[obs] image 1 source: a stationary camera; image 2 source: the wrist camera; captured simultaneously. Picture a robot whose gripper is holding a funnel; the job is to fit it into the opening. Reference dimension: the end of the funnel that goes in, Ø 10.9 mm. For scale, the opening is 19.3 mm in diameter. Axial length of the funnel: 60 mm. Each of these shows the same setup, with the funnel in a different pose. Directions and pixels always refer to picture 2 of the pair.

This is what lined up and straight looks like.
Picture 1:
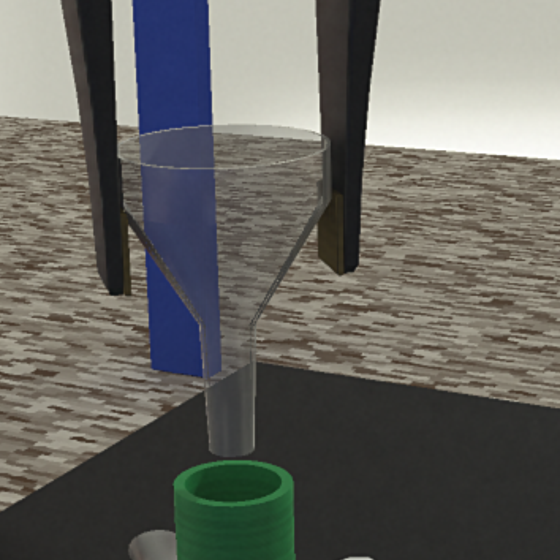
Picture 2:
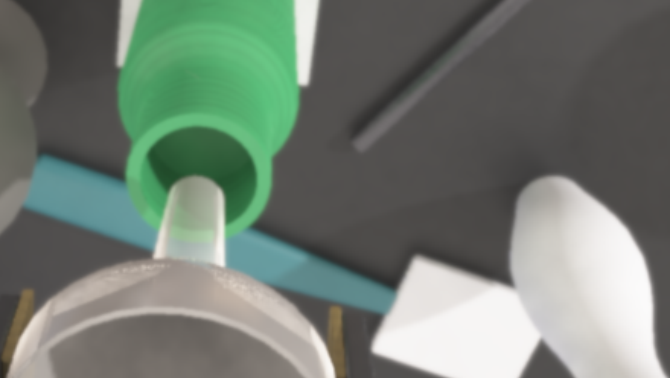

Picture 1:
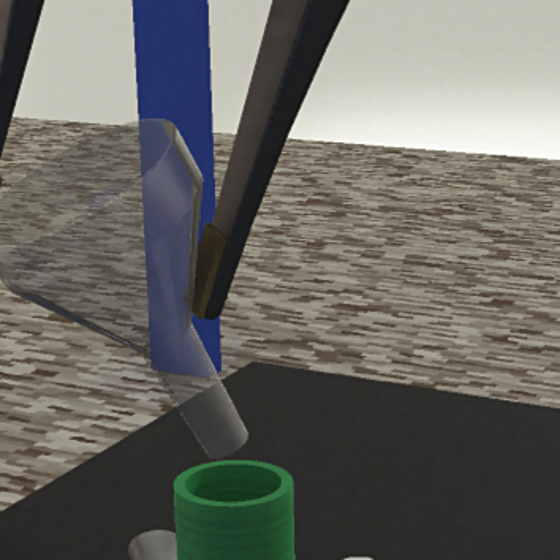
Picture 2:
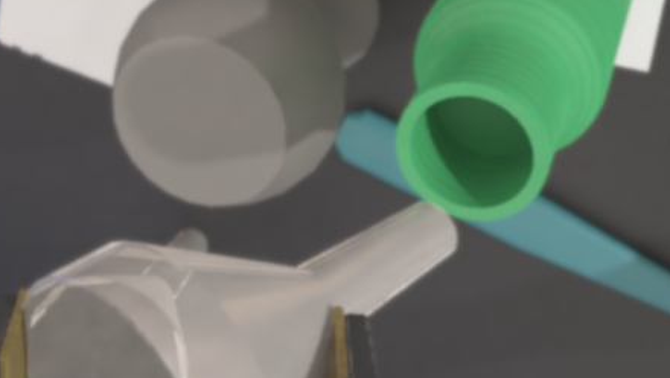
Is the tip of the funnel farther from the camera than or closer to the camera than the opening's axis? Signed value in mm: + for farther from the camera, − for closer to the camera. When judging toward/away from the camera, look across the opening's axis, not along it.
8
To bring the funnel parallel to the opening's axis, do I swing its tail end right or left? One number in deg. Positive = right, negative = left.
24
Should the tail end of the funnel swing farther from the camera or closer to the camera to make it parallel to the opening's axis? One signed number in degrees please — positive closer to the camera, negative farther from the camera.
11

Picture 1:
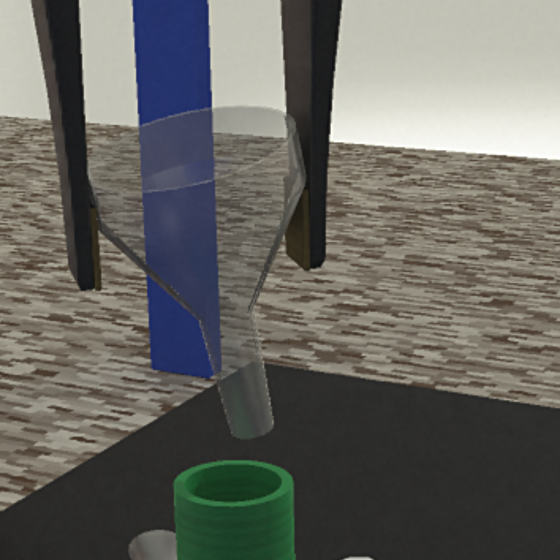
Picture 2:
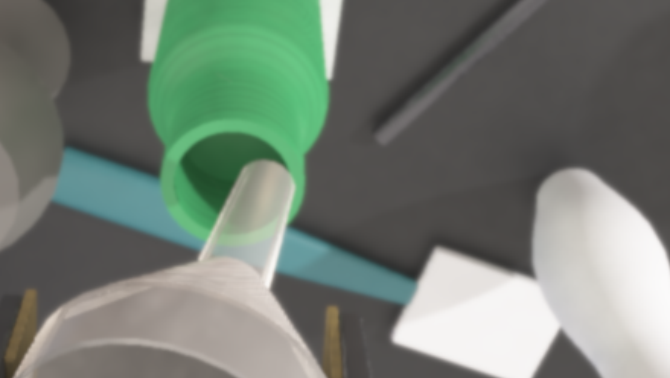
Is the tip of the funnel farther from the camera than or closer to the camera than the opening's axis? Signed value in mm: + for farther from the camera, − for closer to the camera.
-5
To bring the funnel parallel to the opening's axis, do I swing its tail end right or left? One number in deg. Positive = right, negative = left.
11
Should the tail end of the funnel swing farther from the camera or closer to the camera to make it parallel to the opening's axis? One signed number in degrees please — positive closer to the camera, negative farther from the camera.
6

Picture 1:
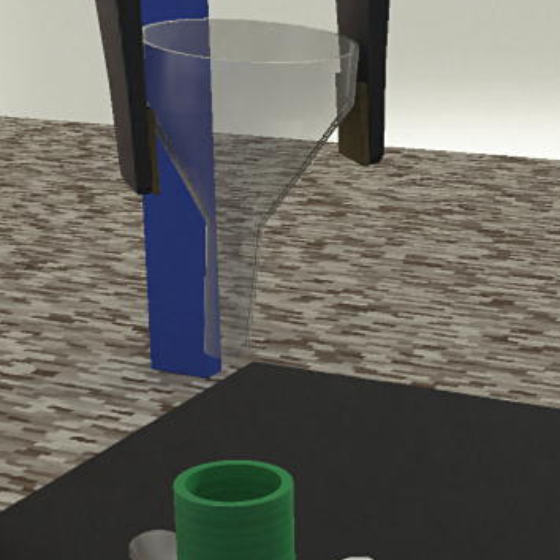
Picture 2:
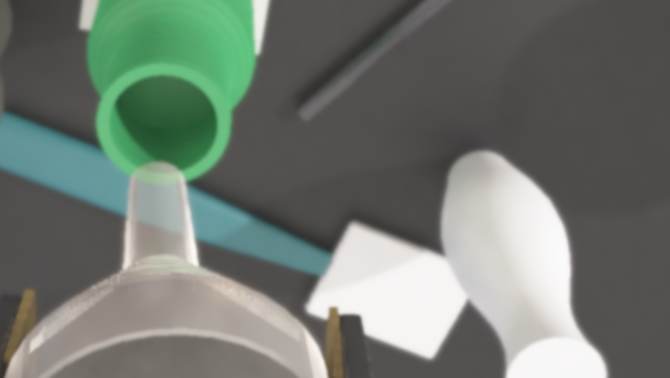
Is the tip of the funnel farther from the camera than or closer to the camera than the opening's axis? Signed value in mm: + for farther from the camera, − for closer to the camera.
-2
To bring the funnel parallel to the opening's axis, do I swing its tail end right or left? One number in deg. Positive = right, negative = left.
-5
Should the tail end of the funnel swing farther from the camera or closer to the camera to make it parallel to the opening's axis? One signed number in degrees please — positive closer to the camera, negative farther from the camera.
4

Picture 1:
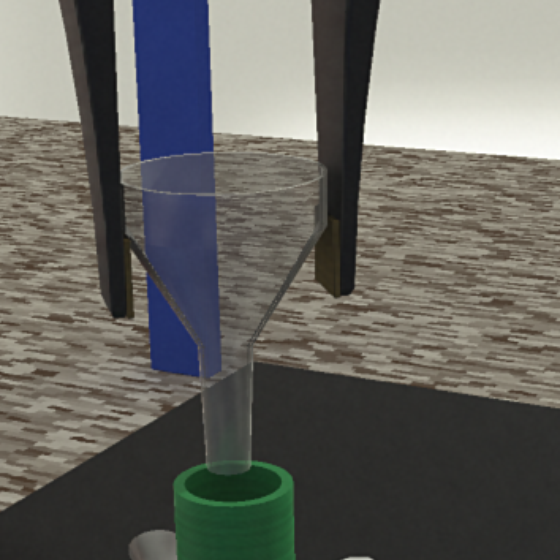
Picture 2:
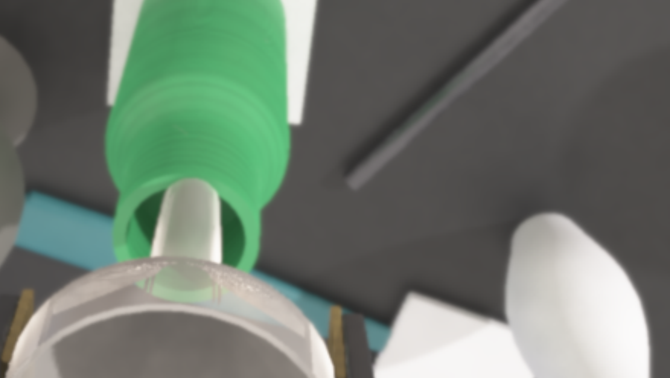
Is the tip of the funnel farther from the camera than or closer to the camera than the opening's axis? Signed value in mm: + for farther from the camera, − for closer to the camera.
-7
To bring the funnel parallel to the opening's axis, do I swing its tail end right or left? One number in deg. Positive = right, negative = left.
-1
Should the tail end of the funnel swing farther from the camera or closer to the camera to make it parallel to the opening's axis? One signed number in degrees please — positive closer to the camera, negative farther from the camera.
-1
